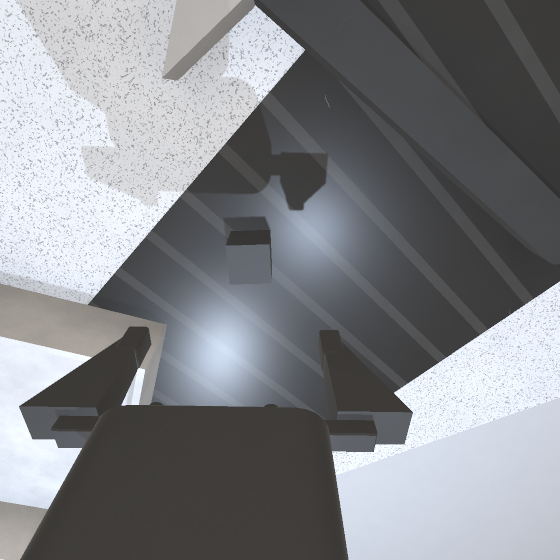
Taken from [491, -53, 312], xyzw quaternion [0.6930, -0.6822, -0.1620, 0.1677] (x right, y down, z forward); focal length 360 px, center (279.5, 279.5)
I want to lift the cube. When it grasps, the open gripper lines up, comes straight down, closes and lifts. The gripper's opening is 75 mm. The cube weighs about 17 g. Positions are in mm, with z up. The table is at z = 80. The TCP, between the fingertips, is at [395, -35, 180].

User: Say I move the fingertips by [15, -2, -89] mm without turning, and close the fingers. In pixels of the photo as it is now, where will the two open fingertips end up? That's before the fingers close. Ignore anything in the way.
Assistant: [193, 235] and [309, 237]

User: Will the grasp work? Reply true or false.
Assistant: true

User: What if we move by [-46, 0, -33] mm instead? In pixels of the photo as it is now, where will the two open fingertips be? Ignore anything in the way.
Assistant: [179, 366] and [307, 369]

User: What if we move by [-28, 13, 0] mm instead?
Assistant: [131, 383] and [287, 386]

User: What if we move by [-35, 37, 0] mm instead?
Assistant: [85, 393] and [239, 395]

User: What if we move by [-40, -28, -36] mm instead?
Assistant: [228, 355] and [355, 357]

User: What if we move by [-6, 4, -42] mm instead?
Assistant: [168, 299] and [303, 302]

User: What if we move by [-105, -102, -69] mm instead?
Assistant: [335, 398] and [434, 399]

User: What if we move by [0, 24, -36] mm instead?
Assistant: [126, 294] and [267, 297]

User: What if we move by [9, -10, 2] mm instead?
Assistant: [169, 322] and [343, 325]
